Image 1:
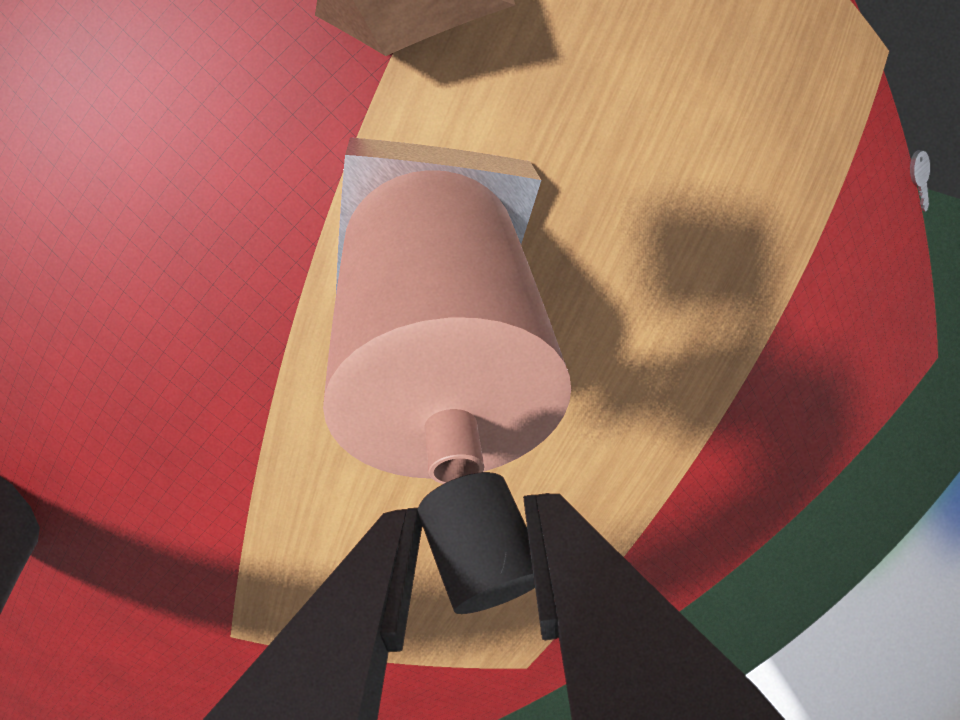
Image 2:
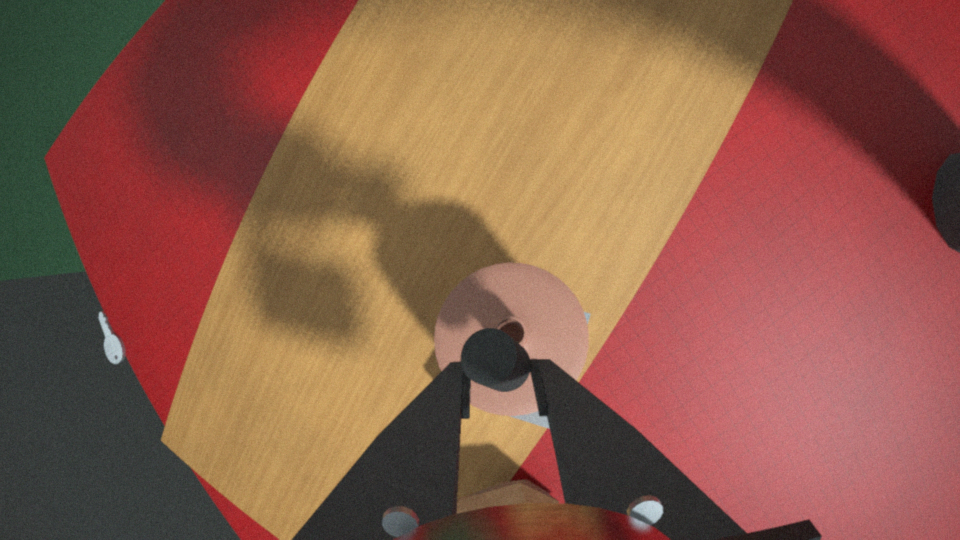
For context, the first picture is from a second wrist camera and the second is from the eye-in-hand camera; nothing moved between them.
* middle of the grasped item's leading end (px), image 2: (505, 366)
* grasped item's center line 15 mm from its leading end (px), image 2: (492, 359)
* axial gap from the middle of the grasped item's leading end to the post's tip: 13.5 mm
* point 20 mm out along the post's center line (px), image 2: (508, 325)
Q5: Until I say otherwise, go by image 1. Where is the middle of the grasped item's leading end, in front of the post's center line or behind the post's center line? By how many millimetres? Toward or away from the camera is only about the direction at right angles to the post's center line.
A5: in front, 12.8 mm
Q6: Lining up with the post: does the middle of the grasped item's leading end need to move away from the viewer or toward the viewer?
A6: away
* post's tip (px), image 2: (510, 332)
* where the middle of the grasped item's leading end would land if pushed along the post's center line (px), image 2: (506, 368)
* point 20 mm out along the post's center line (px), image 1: (468, 554)
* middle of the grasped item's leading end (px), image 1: (461, 496)
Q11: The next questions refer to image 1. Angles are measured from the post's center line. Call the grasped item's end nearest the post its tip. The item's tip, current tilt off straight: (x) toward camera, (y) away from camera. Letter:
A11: x
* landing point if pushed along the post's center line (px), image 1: (453, 437)
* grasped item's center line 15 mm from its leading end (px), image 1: (491, 569)
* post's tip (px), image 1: (456, 471)
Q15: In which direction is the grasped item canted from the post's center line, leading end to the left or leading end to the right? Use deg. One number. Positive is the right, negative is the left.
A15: -13
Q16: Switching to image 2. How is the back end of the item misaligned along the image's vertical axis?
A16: Tilted up
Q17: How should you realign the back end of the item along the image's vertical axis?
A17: Tilt it down
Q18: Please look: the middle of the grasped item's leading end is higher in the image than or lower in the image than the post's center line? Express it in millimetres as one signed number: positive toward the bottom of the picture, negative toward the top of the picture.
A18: 12.7
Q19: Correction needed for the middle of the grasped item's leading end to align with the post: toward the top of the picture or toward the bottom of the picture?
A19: up
